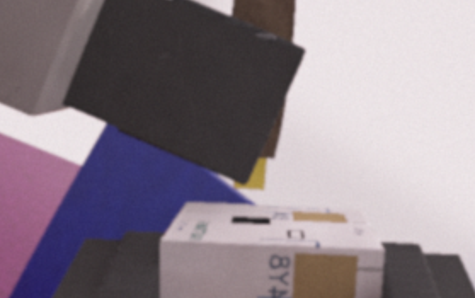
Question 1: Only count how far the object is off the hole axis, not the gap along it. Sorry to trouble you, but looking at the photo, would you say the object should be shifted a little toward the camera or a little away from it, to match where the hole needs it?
toward
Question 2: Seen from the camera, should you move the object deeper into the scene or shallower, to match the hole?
Shallower
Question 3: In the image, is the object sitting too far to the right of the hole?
No
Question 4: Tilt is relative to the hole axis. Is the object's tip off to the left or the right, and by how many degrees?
The left, 3°
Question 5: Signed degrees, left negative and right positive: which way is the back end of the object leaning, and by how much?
+3°
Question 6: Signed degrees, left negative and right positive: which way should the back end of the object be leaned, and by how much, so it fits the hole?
-3°
